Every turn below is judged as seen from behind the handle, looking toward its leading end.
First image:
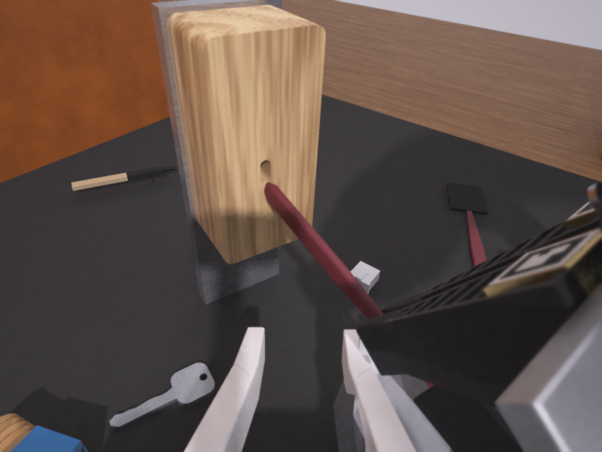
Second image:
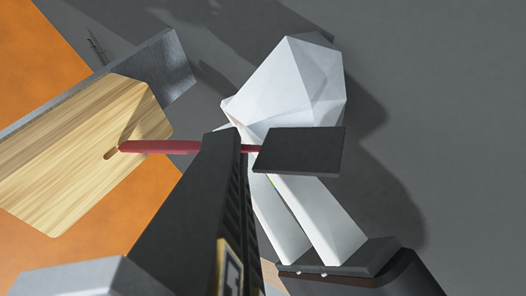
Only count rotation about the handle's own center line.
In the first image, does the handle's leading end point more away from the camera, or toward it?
Away
